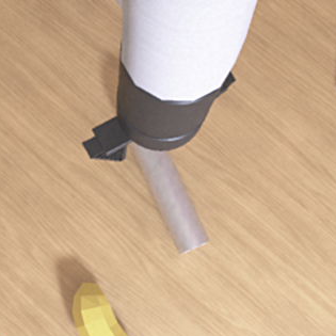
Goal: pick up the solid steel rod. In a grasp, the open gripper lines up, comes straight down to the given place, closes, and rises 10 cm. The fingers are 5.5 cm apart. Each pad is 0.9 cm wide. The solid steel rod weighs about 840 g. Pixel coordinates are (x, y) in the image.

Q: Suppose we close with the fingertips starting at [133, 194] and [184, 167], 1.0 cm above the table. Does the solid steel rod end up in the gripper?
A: Yes.
